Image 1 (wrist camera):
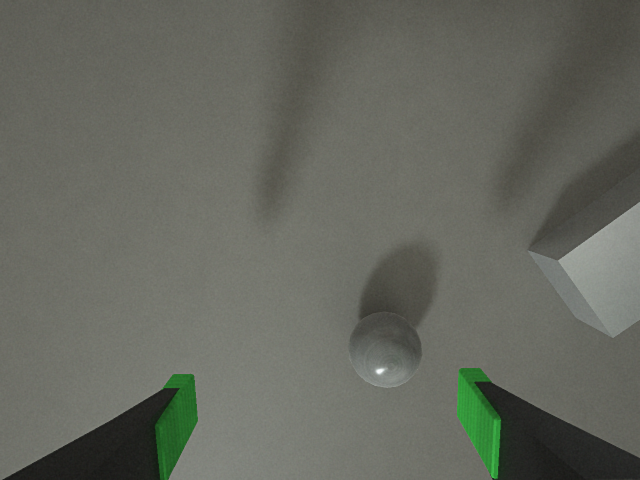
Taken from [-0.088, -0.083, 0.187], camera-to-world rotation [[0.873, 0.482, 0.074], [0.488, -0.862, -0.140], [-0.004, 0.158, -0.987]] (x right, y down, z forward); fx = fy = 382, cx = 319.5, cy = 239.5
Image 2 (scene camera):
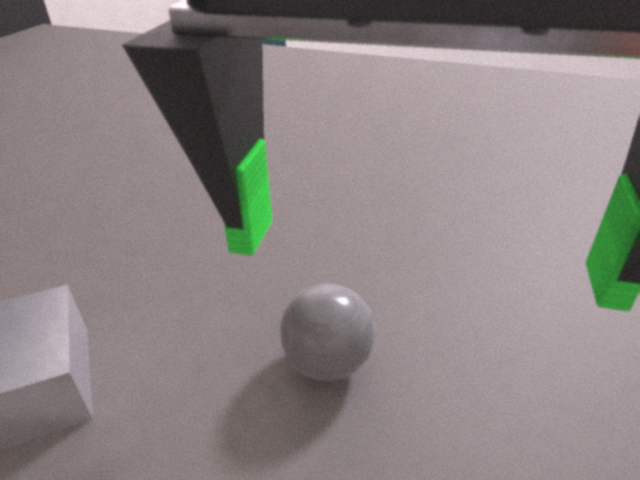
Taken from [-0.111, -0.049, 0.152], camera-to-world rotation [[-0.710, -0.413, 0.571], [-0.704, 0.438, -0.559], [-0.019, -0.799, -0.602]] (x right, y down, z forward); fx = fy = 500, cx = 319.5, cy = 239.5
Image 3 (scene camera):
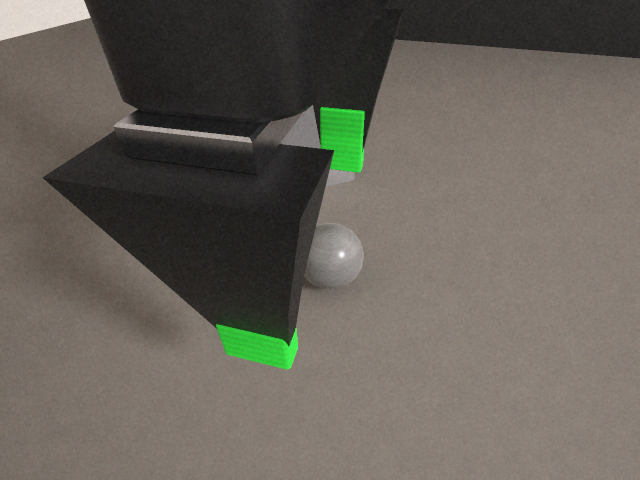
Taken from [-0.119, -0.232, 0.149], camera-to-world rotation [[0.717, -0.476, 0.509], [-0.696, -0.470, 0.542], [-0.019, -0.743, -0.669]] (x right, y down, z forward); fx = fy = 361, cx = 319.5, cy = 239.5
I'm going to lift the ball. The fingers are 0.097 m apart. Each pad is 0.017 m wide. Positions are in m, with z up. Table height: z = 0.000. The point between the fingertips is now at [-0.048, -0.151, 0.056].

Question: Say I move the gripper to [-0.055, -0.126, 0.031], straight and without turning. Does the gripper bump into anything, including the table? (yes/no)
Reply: no

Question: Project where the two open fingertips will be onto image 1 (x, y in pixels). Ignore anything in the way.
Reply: [225, 310] and [453, 304]

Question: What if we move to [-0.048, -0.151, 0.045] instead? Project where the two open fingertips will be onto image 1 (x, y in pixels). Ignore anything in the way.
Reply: [206, 381] and [448, 376]

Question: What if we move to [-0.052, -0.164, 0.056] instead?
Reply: [170, 420] and [428, 415]

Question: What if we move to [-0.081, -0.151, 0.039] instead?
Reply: [137, 338] and [374, 333]

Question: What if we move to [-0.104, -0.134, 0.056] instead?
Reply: [78, 288] and [350, 282]

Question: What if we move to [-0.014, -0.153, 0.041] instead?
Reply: [278, 417] and [510, 412]

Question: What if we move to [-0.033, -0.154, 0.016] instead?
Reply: [248, 370] and [450, 365]
